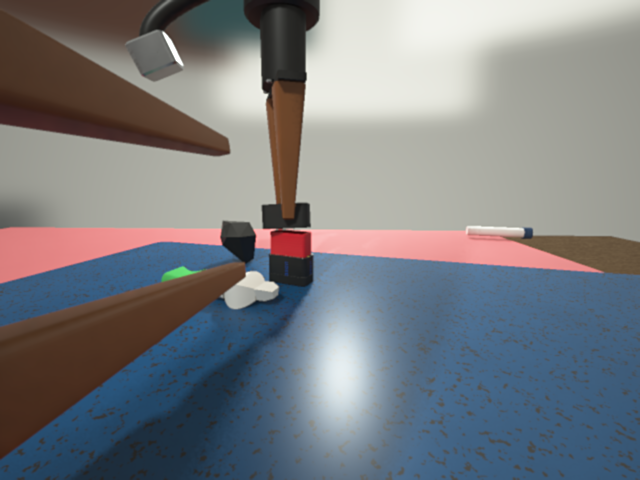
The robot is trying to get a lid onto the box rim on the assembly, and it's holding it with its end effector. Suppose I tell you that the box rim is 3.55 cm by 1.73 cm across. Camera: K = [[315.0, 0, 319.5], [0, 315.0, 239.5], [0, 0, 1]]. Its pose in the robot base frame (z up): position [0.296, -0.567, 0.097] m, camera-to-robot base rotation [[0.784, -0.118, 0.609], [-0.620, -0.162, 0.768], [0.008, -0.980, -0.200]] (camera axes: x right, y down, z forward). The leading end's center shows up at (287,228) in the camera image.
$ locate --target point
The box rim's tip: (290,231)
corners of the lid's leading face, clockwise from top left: (260,229), (307,227), (311,227), (269,229)
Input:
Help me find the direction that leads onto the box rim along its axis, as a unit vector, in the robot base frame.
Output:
[0.00, 0.00, -1.00]
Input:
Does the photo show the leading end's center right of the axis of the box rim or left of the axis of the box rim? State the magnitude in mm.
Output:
3.4 mm left
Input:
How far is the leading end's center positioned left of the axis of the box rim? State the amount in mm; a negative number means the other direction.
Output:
3.4
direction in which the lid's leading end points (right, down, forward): [0.04, 1.00, 0.03]
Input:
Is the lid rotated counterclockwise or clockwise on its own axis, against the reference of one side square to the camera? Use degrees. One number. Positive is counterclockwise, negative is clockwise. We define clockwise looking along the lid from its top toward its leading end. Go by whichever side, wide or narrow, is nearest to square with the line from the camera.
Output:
-14
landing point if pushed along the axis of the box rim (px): (287,231)
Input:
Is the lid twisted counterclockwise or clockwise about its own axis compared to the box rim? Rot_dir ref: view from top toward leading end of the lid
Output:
counterclockwise
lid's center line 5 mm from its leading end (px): (286,222)
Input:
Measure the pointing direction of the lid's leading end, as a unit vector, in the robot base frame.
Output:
[-0.07, -0.16, -0.98]
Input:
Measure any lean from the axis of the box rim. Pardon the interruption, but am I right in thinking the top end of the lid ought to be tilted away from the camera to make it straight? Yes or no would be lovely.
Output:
No
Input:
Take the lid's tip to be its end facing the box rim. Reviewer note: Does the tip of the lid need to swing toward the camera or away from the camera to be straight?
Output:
The tip needs to swing 10° away from the camera.
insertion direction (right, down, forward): [-0.01, 0.98, 0.20]
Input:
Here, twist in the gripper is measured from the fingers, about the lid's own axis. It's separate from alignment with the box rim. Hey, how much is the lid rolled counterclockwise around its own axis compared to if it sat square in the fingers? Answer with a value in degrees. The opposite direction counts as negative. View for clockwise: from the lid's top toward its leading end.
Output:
-23
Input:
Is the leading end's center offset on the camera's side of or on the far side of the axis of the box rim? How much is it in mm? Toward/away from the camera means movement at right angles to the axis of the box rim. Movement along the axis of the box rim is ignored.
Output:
Hard to tell from this view: somewhere between 13.0 mm to the camera's side and 9.0 mm to the far side. A closer look or another angle would help.
